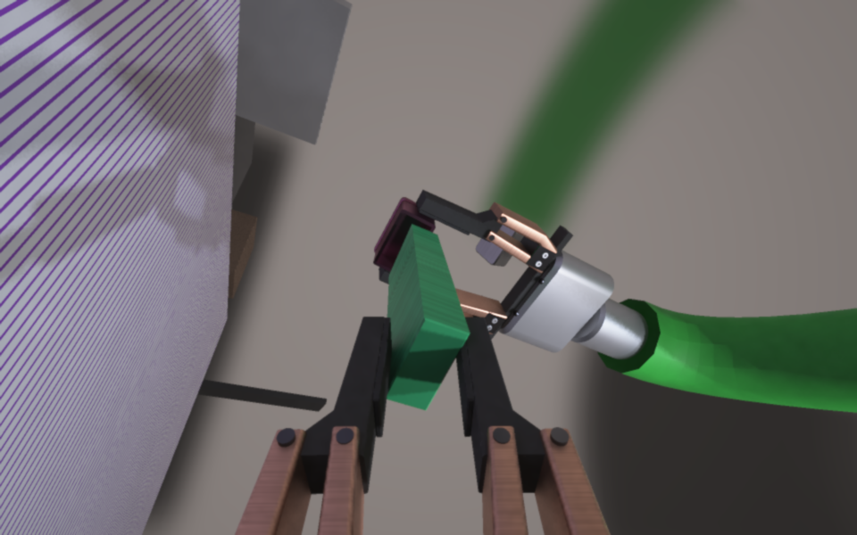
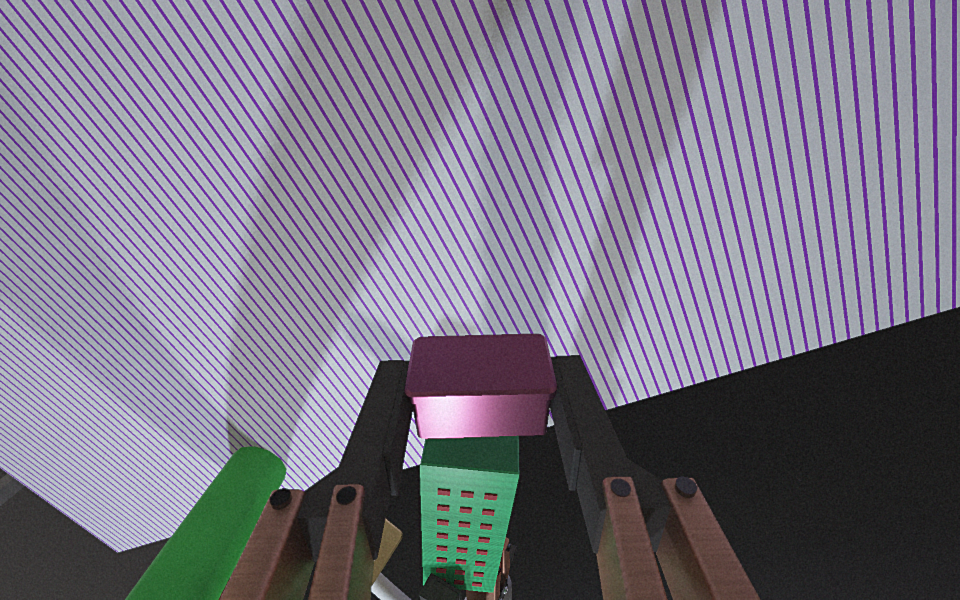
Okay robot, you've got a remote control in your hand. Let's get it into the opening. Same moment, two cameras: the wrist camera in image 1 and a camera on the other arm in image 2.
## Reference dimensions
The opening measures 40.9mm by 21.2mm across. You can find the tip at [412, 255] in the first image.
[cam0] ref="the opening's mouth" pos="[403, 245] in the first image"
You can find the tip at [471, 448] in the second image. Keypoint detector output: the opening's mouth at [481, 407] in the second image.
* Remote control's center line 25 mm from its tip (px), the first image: [414, 270]
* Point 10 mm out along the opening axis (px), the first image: [403, 251]
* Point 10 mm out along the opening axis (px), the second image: [481, 424]
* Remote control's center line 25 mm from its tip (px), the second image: [468, 484]
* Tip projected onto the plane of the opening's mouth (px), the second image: [469, 418]
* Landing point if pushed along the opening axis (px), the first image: [413, 243]

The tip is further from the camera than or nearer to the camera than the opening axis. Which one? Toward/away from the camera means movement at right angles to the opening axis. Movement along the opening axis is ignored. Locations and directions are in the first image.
Nearer

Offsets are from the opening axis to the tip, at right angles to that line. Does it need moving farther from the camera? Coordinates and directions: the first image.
Yes.

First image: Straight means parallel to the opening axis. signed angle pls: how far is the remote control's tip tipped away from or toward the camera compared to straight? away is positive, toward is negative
+4°

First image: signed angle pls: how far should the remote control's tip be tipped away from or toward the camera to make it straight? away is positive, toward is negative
-4°

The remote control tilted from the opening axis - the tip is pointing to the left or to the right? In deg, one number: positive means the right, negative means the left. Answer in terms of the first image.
-3

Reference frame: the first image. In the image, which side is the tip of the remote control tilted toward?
Left

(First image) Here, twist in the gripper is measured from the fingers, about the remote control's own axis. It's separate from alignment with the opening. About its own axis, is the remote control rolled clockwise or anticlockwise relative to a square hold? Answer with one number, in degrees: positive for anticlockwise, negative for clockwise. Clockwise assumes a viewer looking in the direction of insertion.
-24

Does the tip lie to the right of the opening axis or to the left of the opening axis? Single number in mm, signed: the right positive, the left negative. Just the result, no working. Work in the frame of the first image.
6

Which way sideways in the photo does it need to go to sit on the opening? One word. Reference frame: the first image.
left

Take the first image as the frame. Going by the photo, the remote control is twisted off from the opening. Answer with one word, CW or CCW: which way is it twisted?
CCW

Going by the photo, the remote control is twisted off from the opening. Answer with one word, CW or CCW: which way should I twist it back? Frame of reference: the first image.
CW
